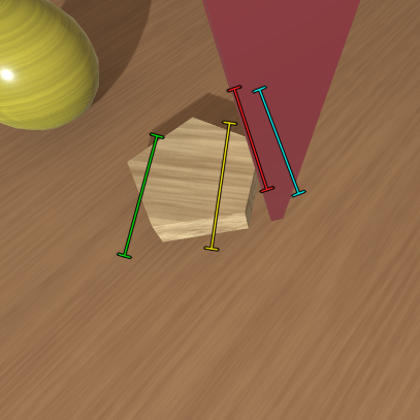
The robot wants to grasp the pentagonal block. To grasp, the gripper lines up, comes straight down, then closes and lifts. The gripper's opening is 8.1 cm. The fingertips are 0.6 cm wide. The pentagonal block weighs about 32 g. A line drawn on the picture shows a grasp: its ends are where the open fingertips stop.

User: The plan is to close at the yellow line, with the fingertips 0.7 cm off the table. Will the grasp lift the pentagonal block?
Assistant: Yes.
